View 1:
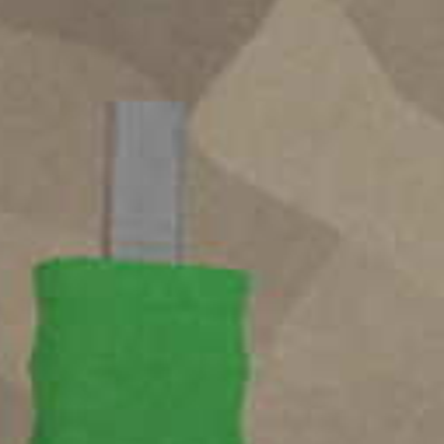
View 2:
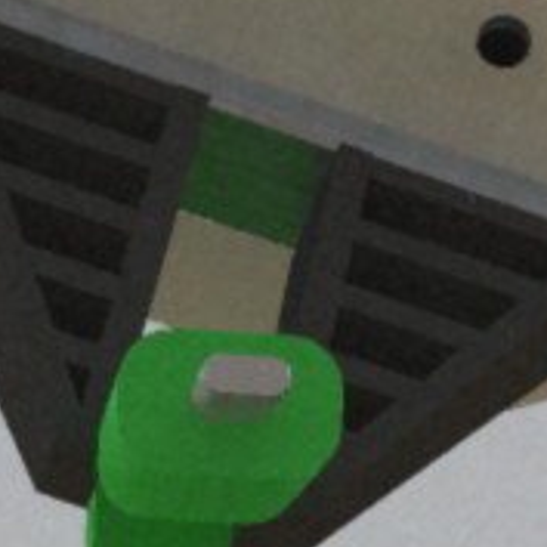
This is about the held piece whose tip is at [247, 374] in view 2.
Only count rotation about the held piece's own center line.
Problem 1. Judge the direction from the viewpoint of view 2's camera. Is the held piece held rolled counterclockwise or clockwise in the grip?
Counterclockwise
